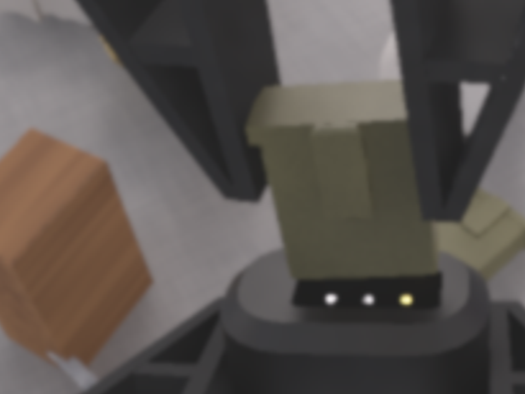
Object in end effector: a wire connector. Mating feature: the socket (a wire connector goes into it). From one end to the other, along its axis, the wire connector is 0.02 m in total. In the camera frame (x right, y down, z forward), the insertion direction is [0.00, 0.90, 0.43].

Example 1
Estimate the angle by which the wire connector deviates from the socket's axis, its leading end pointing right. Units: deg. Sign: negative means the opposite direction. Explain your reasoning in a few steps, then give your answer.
Leading end at [365, 257]
10 mm back along its center line: [353, 182]
If it were straight, that would be at [360, 175]
The difference has a component of 7.8 px left
At about 9.92 px/mm, that's 7.8 / 9.92 = 0.8 mm
Its rear end leans asin(0.8 / 10) = 5° that way, so its leading end points right
So: 5

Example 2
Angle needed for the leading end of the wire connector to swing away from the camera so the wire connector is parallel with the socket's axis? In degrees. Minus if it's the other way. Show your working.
Leading end at [365, 257]
10 mm back along its center line: [353, 182]
If it were straight, that would be at [360, 175]
The difference has a component of 5.6 px toward the camera
At about 4.87 px/mm, that's 5.6 / 4.87 = 1.1 mm
Its rear end leans asin(1.1 / 10) = 6° that way, so its leading end points away from the camera
So: -6

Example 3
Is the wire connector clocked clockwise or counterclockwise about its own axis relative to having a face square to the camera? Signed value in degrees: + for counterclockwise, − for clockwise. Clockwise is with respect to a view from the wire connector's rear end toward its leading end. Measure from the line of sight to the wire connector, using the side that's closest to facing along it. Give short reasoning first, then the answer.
Across its leading end, its midline runs from [294, 260] to [438, 254]
Square to the camera, that would run from [293, 269] to [437, 245]
So it's rolled about 11° clockwise
So: -11

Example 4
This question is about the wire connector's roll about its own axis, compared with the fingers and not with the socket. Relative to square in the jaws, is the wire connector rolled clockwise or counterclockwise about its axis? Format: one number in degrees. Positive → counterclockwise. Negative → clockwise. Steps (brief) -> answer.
Across its leading end, its midline runs from [294, 260] to [438, 254]
Square in the fingers, that would run from [297, 250] to [437, 264]
So it's rolled about 12° counterclockwise
So: 12

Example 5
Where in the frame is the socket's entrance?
[367, 288]

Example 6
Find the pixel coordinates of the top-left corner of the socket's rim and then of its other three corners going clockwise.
[299, 268], [443, 269], [441, 309], [289, 306]

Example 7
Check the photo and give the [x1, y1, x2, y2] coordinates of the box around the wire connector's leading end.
[289, 234, 439, 281]

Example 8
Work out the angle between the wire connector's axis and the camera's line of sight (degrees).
49

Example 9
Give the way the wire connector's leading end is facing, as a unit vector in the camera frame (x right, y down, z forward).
[0.06, 0.84, 0.54]

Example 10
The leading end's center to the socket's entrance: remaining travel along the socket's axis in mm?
4.0 mm

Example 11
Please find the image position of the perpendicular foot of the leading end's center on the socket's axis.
[365, 257]

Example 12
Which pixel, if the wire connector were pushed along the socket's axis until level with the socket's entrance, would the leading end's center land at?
[367, 288]
